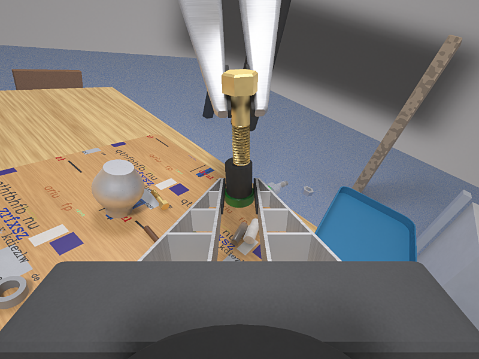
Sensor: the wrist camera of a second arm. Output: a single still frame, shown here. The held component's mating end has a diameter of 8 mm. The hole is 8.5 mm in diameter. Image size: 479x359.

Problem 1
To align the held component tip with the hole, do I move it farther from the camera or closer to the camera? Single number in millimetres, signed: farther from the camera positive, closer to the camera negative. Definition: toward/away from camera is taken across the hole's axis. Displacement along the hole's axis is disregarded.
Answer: 45.0
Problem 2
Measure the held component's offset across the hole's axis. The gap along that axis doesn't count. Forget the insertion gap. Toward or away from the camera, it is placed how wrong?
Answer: Too much toward the camera
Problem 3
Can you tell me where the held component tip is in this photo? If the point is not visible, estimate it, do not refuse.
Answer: (241, 162)
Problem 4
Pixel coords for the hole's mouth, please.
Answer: (238, 162)
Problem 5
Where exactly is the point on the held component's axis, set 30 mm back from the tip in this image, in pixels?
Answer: (240, 95)
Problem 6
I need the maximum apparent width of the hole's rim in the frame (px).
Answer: 13 px
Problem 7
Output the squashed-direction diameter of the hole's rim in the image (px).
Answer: 6 px
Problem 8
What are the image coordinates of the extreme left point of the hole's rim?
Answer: (232, 162)
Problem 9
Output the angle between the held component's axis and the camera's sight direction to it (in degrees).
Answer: 61.4°
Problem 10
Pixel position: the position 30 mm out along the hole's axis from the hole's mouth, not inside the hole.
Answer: (237, 118)
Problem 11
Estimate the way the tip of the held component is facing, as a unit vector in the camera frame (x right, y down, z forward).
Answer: [0.02, 0.84, 0.54]
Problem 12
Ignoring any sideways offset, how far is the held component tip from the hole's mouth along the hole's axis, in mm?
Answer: 25.0 mm
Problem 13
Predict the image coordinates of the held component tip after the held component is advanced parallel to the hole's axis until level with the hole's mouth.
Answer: (242, 204)
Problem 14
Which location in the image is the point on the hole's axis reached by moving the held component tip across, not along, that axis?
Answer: (237, 126)
